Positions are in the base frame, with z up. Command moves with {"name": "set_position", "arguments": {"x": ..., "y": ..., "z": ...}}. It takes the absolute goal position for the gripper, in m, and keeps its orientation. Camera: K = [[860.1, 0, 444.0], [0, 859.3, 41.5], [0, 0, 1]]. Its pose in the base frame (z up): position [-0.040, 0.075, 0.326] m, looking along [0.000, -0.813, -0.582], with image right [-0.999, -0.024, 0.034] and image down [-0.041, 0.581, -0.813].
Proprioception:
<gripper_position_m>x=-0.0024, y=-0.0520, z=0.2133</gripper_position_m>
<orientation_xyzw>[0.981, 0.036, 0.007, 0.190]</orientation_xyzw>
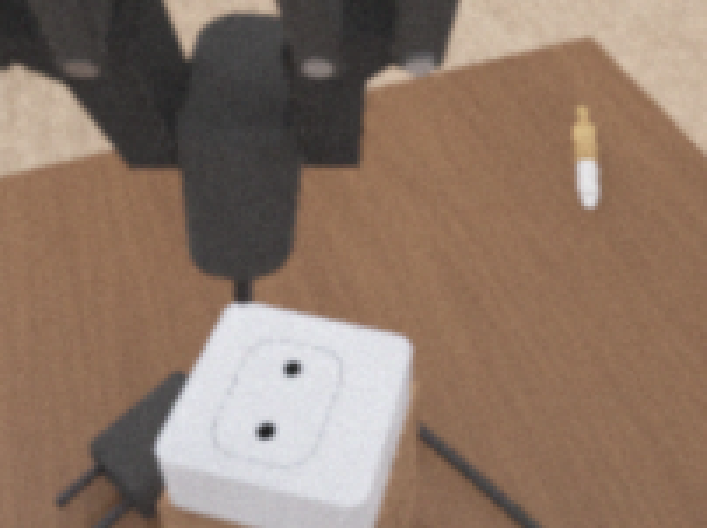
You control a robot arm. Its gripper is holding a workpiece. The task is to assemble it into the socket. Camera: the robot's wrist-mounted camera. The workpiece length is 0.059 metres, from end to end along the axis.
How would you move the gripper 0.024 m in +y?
{"name": "set_position", "arguments": {"x": -0.0024, "y": -0.0280, "z": 0.2133}}
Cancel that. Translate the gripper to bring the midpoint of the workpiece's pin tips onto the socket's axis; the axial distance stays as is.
{"name": "set_position", "arguments": {"x": -0.0037, "y": -0.0566, "z": 0.2133}}
